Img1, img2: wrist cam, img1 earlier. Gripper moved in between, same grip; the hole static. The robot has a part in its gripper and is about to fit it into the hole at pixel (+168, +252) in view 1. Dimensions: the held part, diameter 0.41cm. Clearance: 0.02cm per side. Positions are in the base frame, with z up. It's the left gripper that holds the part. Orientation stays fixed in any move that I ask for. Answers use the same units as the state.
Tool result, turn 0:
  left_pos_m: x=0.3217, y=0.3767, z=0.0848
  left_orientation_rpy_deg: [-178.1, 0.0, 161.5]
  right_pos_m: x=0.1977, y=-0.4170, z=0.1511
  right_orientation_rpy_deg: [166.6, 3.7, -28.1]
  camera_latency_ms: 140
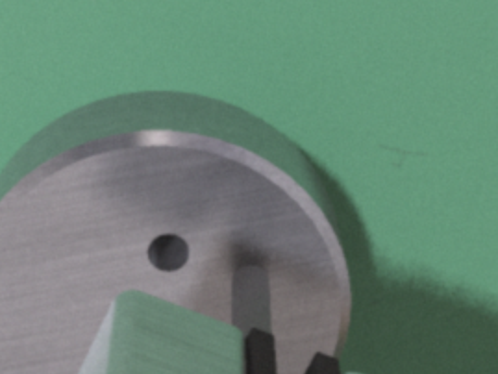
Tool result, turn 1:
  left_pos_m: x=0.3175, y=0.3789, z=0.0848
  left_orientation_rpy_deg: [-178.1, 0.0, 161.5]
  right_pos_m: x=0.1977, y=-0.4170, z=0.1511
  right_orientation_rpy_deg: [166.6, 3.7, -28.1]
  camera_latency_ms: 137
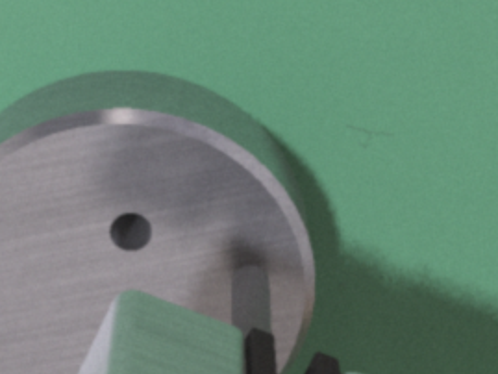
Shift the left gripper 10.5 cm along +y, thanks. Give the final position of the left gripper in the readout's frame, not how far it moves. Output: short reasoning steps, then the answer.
Now at x=0.3175, y=0.3789, z=0.0848
Move by x=0.0000, y=0.1050, z=0.0000
x: 0.3175 + 0.0000 = 0.3175
y: 0.3789 + 0.1050 = 0.4839
z: 0.0848 + 0.0000 = 0.0848
So: x=0.3175, y=0.4839, z=0.0848
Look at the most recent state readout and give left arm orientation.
[-178.1, 0.0, 161.5]
